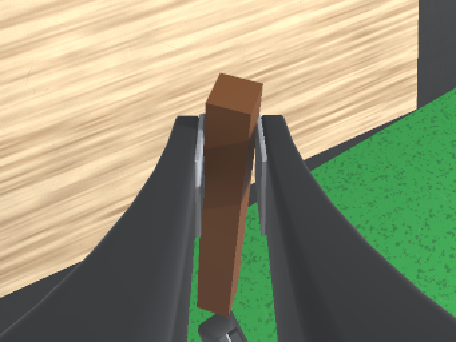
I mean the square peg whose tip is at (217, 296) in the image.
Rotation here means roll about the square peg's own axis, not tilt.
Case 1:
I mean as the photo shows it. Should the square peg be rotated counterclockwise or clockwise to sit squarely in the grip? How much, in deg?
counterclockwise, 18°
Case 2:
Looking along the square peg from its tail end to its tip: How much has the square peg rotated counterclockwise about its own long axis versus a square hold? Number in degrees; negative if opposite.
-18
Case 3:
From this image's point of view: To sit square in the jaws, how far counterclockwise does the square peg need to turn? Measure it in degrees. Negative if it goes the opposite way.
18
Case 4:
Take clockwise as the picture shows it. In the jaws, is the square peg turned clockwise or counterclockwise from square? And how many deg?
clockwise, 18°
